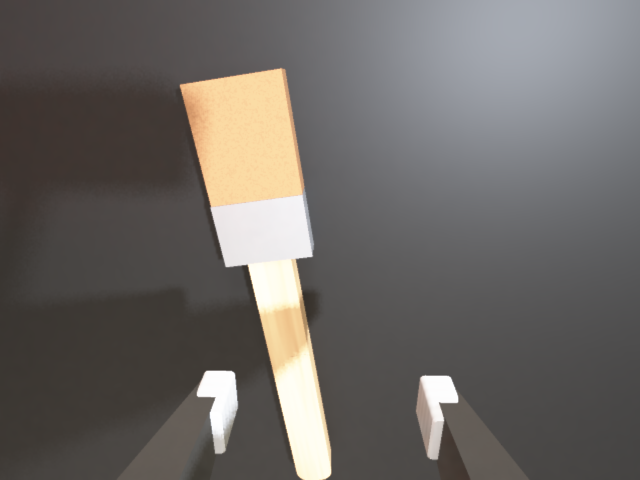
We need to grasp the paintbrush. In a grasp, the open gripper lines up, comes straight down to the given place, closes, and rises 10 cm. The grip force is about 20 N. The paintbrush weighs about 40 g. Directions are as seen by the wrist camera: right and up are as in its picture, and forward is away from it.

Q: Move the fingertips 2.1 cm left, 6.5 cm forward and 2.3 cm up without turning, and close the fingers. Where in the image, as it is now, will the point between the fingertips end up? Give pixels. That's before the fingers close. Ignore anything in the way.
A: [276, 282]

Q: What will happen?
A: It's held firmly, and lifts cleanly.
